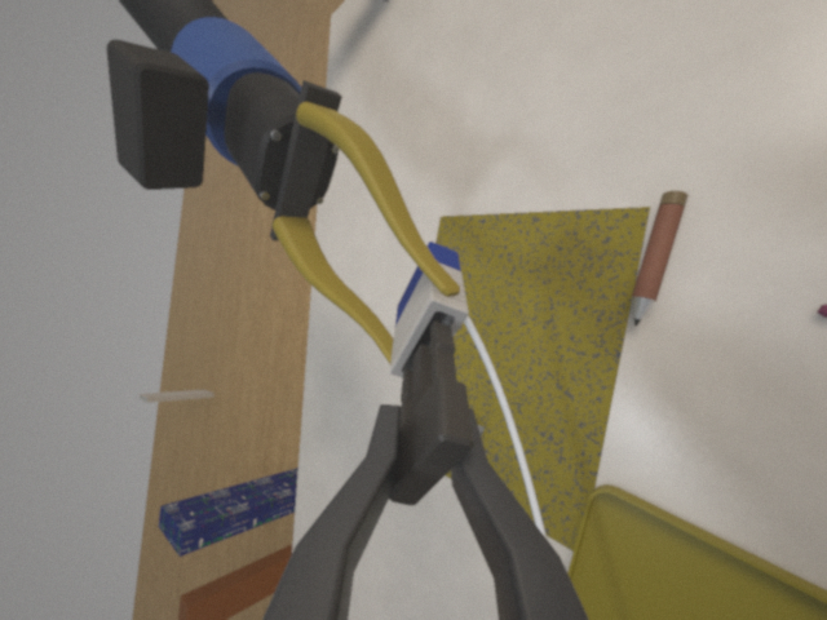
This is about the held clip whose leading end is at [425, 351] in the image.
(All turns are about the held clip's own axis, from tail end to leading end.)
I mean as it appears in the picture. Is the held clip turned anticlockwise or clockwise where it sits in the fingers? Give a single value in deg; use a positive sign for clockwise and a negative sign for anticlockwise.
21
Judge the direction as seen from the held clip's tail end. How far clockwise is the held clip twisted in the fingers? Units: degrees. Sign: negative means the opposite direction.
21
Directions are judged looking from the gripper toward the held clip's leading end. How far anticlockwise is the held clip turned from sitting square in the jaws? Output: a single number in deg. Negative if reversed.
-21
